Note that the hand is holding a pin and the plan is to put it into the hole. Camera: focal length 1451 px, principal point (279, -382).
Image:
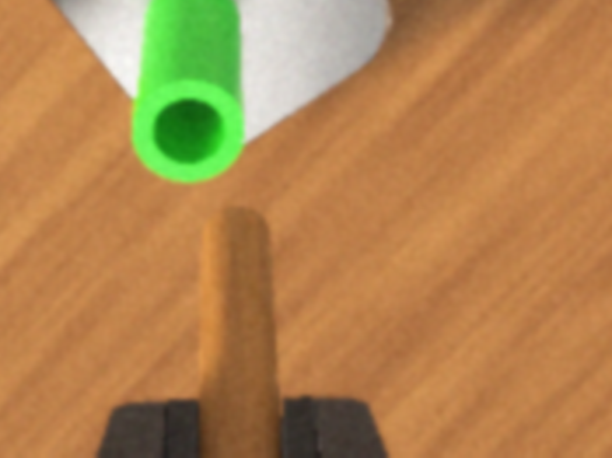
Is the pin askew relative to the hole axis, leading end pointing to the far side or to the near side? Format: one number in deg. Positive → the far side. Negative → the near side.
0
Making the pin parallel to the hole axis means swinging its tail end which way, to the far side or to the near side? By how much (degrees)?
0°
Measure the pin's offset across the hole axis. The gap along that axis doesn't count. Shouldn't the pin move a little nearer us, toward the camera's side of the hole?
No
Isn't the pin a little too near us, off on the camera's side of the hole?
Yes
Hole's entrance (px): (188, 131)
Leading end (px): (236, 236)
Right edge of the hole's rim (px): (225, 131)
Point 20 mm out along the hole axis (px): (183, 269)
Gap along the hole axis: 19 mm
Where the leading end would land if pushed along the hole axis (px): (234, 108)
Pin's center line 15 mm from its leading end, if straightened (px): (238, 368)
